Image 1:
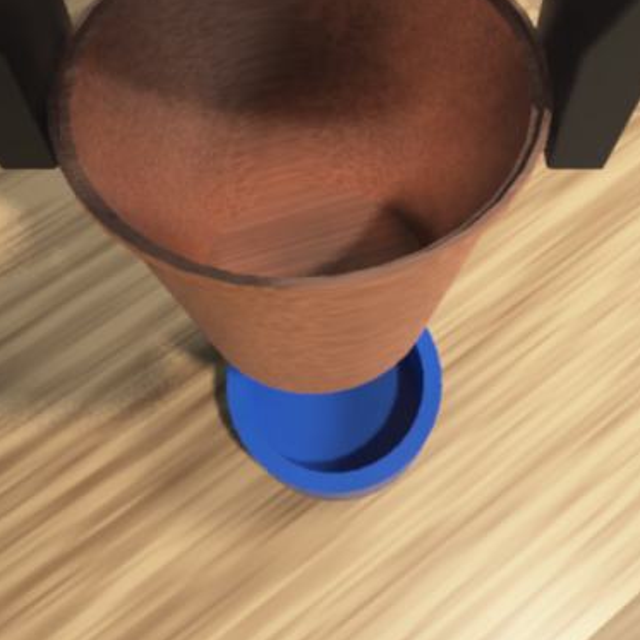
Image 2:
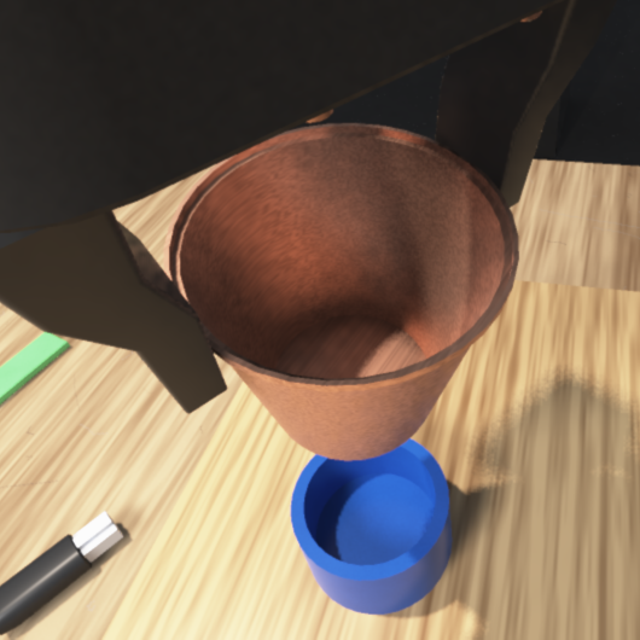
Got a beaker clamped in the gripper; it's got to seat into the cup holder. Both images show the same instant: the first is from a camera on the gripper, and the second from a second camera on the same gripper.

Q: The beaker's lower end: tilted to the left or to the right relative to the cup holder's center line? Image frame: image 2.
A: Left

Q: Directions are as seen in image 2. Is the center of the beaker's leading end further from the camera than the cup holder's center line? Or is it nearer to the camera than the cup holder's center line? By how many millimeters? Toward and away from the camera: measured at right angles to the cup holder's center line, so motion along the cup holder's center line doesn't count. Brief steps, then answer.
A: Lower end at (352, 381), cup holder at (368, 498)
Gap along the axis ≈ 70.9 mm
Pushed straight in, it lands at (381, 504)
Its miss has a component of 9.6 px nearer to the camera
Scale that way ≈ 2.55 px/mm
Offset = 9.6 / 2.55 = 3.8 mm
=> Nearer, 3.8 mm

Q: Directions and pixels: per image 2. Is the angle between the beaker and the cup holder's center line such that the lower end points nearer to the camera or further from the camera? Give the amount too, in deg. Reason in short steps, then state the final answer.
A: If it were straight, the beaker would be seen about 40° from end-on
It's seen about 29° from end-on
Its top leans 40 - 29 = 11° nearer to the camera, so its lower end points further from the camera
=> Further, 11 degrees

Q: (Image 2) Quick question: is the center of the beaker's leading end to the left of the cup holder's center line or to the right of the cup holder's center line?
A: Right
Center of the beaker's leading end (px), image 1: (315, 281)
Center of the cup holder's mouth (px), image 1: (334, 378)
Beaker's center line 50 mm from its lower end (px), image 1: (304, 117)
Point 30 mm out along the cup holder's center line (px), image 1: (331, 353)
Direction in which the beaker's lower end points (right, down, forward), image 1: [0.00, 0.61, 0.79]
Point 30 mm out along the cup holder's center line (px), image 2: (357, 453)
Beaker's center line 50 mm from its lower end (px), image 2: (344, 265)
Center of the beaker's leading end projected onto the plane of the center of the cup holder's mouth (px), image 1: (328, 359)
